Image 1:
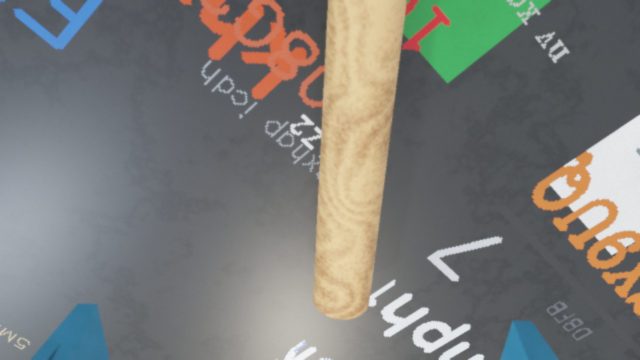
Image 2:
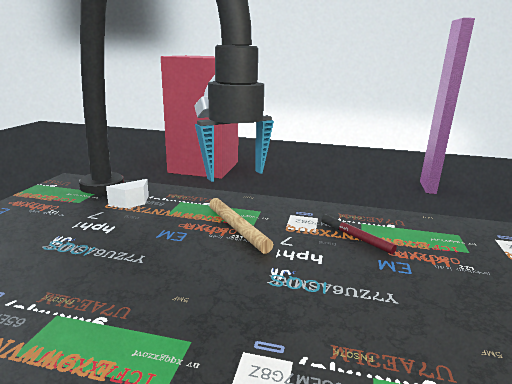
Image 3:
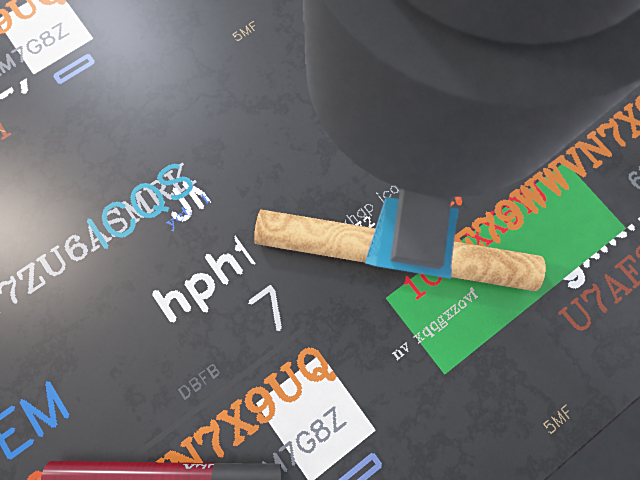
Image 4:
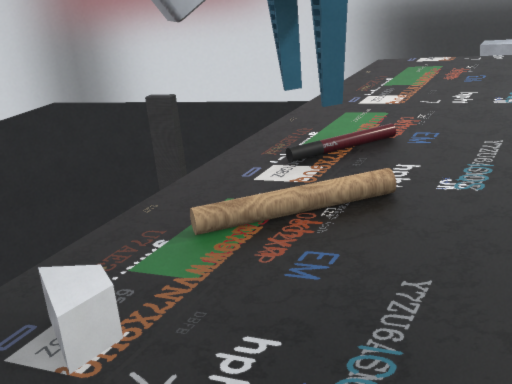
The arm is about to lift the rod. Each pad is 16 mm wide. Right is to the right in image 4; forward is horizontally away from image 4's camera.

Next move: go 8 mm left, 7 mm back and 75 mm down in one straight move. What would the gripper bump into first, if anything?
Nothing
